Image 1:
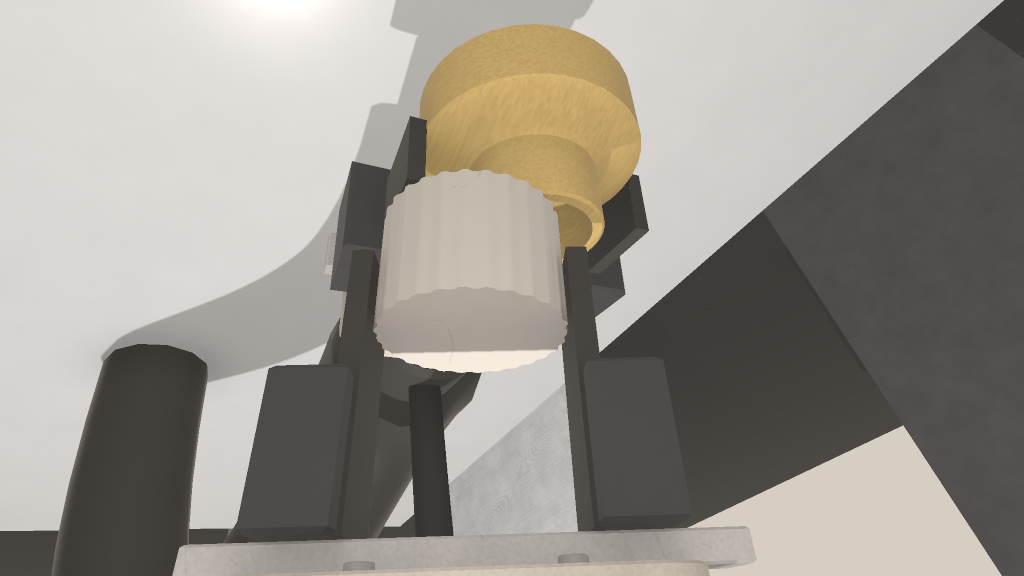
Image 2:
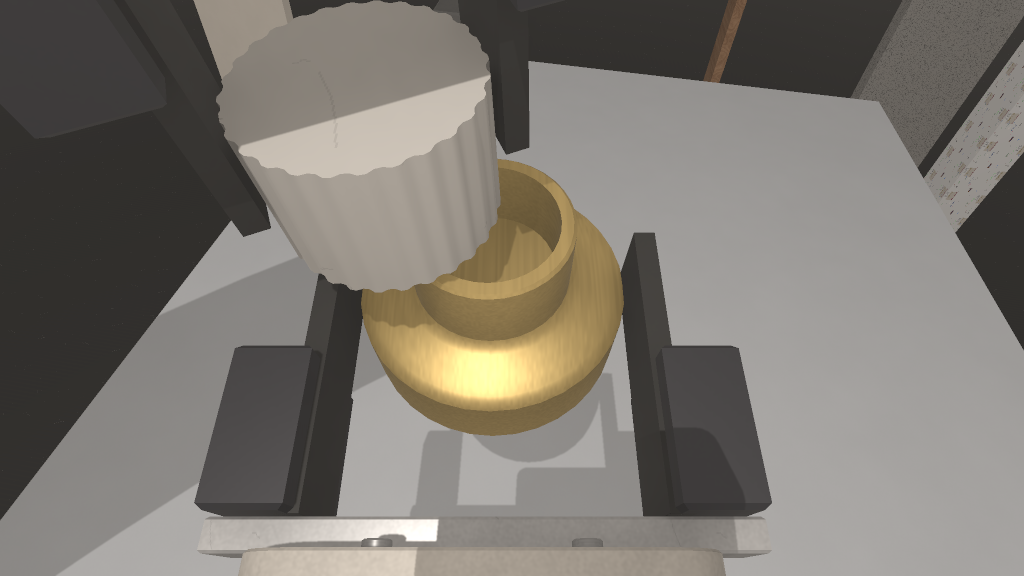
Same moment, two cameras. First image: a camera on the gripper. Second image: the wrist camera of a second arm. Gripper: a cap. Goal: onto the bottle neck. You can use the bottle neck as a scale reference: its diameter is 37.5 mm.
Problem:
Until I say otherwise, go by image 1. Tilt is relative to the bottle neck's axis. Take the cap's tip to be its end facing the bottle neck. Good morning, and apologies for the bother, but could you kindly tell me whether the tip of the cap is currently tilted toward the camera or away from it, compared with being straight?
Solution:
Away

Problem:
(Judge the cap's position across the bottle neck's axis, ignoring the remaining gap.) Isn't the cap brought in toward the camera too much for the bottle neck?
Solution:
Yes

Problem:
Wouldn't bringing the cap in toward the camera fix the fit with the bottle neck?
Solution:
No

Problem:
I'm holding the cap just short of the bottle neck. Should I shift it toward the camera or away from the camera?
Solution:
I should shift it away from the camera.

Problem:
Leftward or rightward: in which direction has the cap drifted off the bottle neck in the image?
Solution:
Leftward

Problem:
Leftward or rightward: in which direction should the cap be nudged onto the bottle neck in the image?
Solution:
Rightward
